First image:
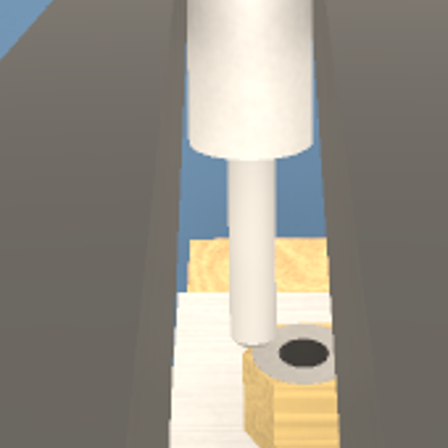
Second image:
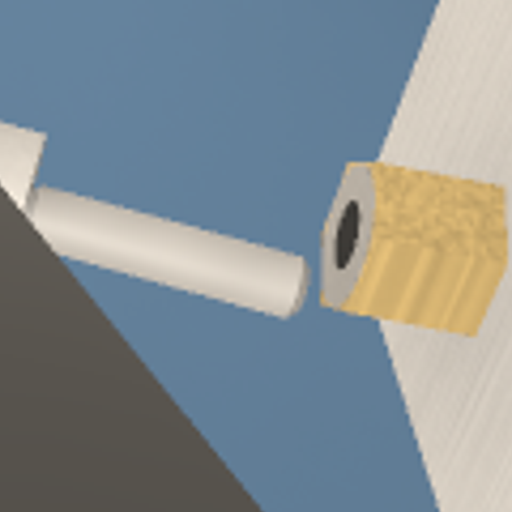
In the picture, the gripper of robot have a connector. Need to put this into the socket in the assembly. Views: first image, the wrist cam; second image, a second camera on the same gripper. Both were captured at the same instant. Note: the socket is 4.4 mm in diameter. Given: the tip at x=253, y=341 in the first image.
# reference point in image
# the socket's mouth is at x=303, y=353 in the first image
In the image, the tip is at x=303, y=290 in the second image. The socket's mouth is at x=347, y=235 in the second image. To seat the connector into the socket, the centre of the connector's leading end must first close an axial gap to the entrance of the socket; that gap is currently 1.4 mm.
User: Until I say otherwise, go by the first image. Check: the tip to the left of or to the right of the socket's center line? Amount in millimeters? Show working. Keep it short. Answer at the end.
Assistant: Tip at x=253, y=341, socket at x=303, y=353
Gap along the axis ≈ 1.4 mm
Pushed straight in, it lands at x=253, y=355
Its miss has a component of 50.2 px to the left
Scale that way ≈ 11.54 px/mm
Offset = 50.2 / 11.54 = 4.4 mm
So: 4.4 mm left

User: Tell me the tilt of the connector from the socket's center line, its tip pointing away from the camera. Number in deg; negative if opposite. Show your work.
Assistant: If it were straight, the connector would be seen about 56° from end-on
It's seen about 65° from end-on
Its tail end leans 65 - 56 = 9° further from the camera, so its tip points nearer to the camera
So: -9

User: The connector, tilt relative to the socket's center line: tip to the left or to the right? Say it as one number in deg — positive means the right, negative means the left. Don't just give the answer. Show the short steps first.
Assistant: Tip at x=253, y=341
20 mm back along its center line: x=250, y=117
If it were straight, that would be at x=250, y=132
The difference has a component of 0.7 px to the left
At about 11.99 px/mm, that's 0.7 / 11.99 = 0.1 mm
Its tail end leans asin(0.1 / 20) = 0° that way
So: 0

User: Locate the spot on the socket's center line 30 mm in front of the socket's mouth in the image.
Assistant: x=303, y=34

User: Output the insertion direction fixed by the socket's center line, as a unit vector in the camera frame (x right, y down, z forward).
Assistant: [0.02, 0.95, 0.31]

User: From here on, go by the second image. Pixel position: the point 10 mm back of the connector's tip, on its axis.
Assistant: x=146, y=246

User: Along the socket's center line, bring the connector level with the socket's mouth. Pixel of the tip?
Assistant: x=326, y=294
